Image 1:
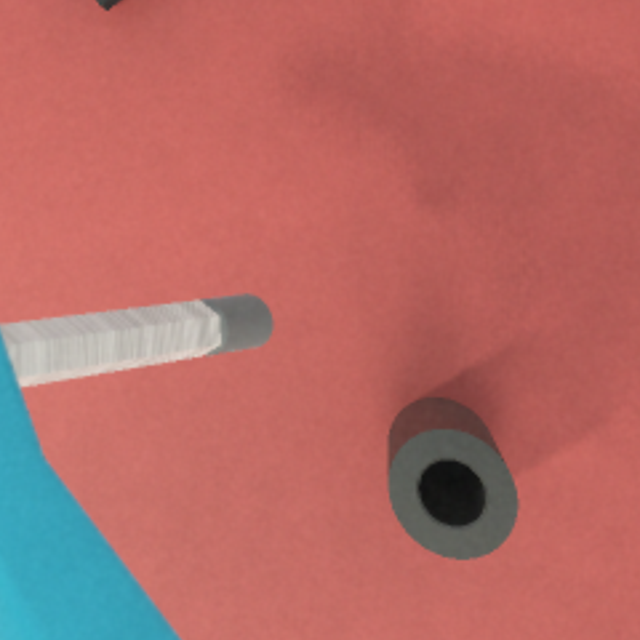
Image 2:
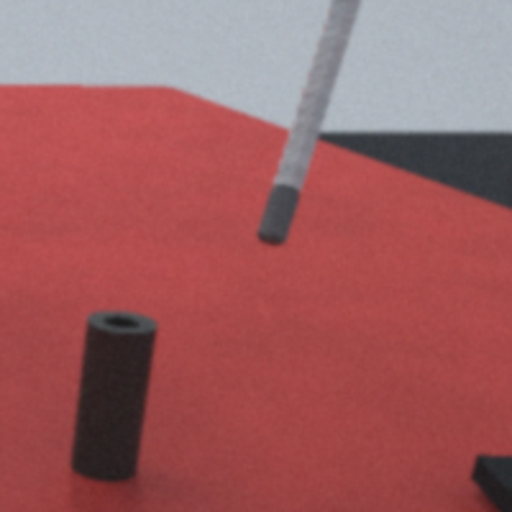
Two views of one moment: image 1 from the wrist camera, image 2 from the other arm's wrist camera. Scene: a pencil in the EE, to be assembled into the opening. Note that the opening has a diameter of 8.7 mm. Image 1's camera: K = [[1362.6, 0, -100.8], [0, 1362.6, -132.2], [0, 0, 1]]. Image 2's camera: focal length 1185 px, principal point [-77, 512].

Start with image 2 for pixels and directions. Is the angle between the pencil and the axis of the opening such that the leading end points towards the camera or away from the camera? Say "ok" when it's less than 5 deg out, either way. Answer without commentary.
Towards
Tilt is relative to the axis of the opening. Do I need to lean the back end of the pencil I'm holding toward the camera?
Yes.
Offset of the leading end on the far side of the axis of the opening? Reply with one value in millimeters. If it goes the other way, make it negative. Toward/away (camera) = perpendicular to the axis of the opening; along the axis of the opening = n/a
12.7
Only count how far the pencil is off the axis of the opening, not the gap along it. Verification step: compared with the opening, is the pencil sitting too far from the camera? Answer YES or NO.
YES
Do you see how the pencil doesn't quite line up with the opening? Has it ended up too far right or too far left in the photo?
It's ended up too far right.
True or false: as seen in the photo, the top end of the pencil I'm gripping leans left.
False
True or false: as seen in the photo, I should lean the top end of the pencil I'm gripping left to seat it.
True
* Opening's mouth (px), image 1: [452, 493]
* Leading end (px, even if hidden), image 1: [254, 320]
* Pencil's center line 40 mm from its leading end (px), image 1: [69, 347]
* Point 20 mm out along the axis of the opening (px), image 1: [459, 521]
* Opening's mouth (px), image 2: [122, 321]
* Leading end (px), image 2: [269, 242]
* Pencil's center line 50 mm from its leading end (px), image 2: [335, 34]
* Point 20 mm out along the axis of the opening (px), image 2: [132, 238]
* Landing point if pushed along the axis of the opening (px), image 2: [255, 321]
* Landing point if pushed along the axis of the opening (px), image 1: [265, 311]
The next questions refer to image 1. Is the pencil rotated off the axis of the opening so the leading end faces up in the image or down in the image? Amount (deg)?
Up, 2 deg
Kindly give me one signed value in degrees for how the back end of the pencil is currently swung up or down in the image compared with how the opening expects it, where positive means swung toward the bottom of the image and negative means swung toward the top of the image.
+2°
